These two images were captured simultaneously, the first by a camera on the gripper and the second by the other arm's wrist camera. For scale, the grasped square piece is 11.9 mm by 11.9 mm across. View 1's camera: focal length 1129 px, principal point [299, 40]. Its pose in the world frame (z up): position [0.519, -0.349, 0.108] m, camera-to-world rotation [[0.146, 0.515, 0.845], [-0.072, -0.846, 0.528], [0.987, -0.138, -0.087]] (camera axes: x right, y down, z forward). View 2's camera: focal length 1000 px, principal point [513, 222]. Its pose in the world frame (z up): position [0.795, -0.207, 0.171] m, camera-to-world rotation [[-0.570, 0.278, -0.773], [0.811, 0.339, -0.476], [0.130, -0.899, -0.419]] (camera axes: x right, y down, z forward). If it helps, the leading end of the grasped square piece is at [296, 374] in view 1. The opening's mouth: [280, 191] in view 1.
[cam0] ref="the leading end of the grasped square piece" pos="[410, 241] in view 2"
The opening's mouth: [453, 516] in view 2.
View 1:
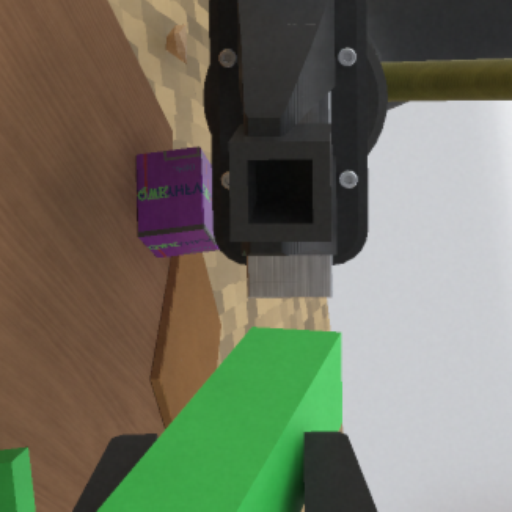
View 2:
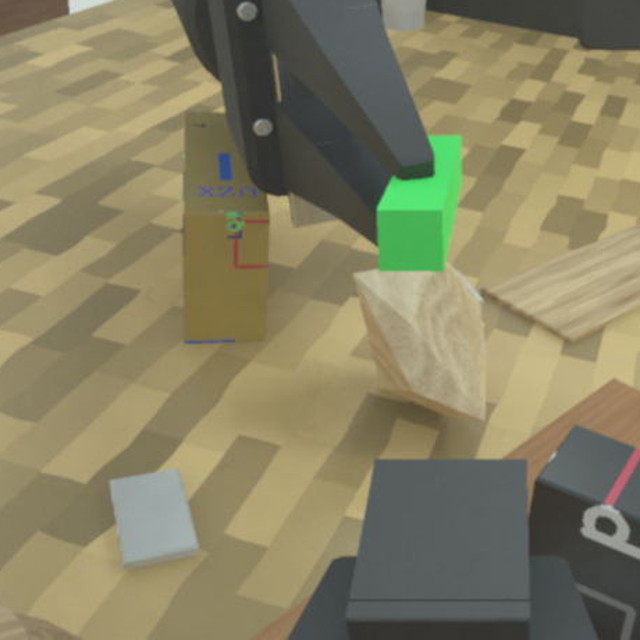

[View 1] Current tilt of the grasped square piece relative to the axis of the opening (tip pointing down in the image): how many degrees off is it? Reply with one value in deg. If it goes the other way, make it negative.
0
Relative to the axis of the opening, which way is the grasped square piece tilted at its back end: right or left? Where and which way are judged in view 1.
left
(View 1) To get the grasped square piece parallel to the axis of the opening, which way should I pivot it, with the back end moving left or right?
right
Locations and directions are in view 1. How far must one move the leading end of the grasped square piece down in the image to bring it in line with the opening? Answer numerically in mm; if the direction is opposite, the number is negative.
-11
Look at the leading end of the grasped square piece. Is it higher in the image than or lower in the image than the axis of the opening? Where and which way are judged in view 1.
lower
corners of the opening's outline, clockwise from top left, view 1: [247, 159], [312, 159], [313, 223], [248, 224]
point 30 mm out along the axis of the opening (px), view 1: [270, 229]
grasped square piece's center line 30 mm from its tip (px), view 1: [232, 475]
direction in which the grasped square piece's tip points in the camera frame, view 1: [0.22, -0.06, 0.97]
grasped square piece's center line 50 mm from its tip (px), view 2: [432, 174]
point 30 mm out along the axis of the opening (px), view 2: [463, 377]
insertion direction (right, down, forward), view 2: [0.00, 0.46, -0.89]
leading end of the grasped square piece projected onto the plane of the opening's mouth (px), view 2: [363, 484]
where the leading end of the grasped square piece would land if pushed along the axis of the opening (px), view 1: [310, 250]
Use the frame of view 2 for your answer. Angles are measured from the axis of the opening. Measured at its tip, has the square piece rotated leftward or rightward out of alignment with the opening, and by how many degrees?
Leftward, 2°
